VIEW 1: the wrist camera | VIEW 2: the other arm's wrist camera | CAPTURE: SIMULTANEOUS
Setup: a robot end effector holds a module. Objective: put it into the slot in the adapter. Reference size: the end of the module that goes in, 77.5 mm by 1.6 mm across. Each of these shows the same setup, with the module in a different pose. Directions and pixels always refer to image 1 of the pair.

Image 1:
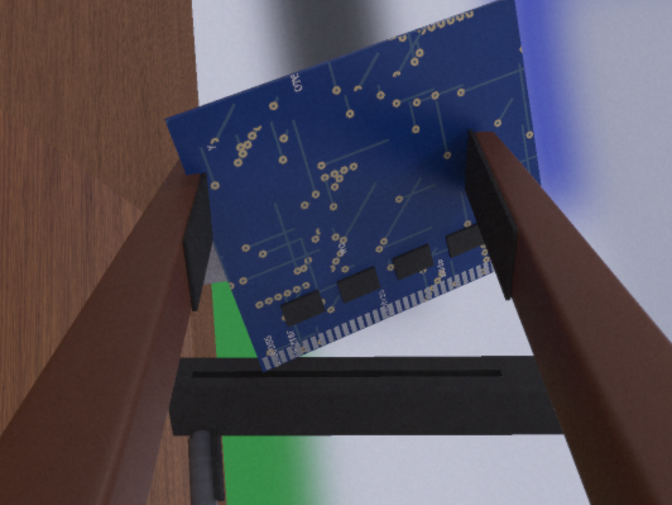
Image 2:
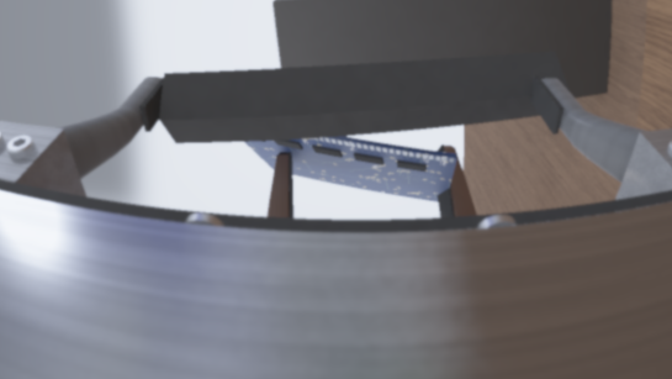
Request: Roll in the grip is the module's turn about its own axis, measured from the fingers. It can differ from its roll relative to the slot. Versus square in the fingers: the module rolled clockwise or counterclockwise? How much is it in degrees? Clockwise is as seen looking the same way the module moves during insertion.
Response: Counterclockwise, 17°
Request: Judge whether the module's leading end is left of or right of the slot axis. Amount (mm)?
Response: Right, 16.1 mm
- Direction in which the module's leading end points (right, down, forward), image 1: [0.24, 0.87, 0.44]
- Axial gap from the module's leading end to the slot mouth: 18.8 mm

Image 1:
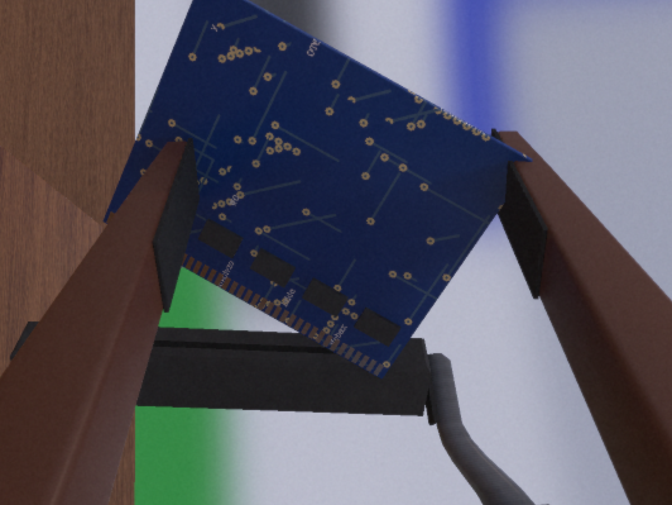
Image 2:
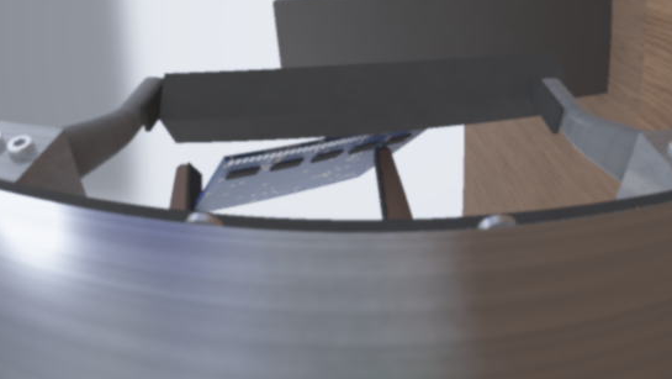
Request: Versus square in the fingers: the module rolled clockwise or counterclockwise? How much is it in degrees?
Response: Clockwise, 15°
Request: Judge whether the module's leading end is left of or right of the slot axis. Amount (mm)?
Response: Right, 10.0 mm
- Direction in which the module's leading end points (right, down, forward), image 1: [-0.44, 0.80, 0.41]
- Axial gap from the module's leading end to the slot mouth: 14.2 mm

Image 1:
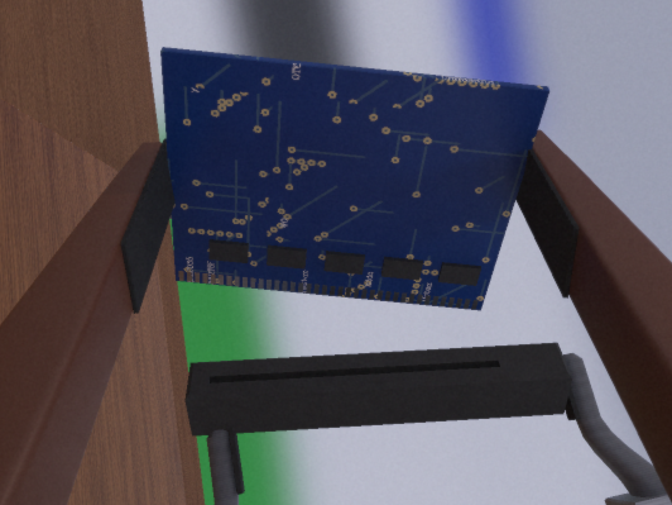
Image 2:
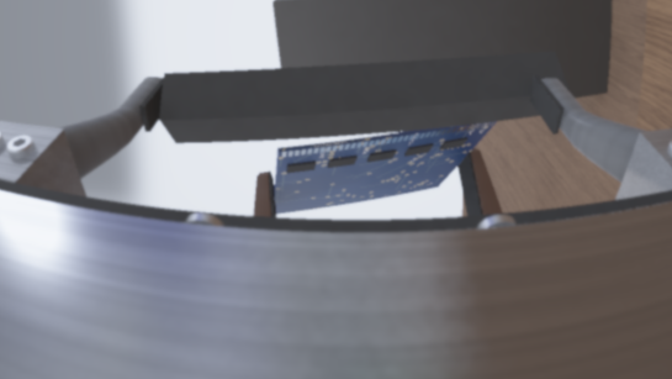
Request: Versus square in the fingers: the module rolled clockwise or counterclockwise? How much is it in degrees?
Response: Clockwise, 5°
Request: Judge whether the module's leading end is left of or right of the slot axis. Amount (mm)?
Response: Left, 6.5 mm
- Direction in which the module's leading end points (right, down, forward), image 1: [-0.09, 0.79, 0.60]
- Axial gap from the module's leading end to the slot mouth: 24.8 mm

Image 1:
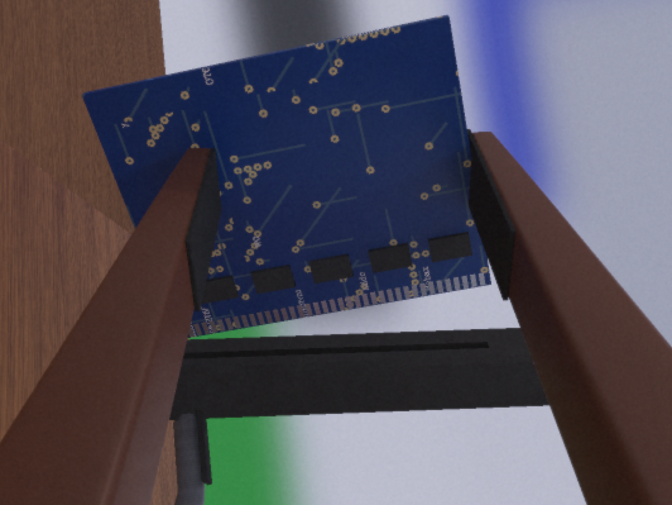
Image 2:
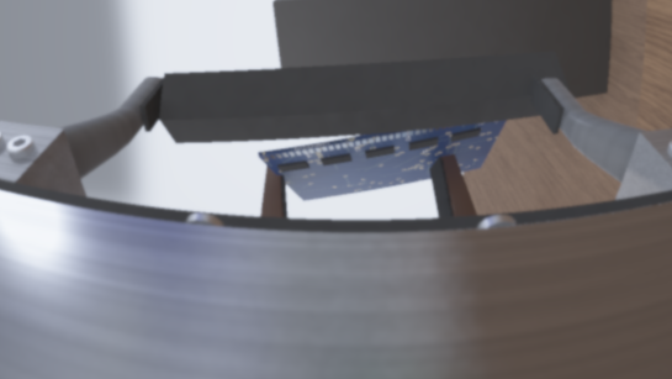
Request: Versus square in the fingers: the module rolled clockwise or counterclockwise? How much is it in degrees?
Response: Clockwise, 2°
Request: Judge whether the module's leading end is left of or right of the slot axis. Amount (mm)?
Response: Right, 0.1 mm
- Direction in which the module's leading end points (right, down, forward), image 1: [0.22, 0.88, 0.42]
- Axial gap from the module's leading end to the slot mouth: 12.2 mm

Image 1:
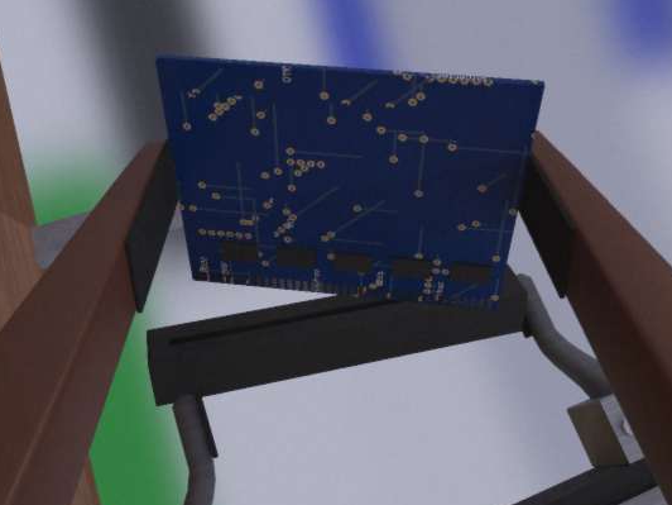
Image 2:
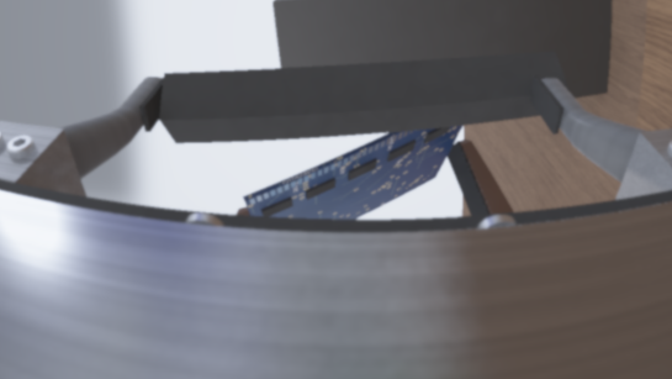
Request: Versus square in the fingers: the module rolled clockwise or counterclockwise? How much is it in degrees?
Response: Clockwise, 9°
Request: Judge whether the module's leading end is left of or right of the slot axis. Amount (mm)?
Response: Right, 5.8 mm
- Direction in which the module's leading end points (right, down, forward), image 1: [-0.01, 0.79, 0.62]
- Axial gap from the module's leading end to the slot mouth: 9.5 mm
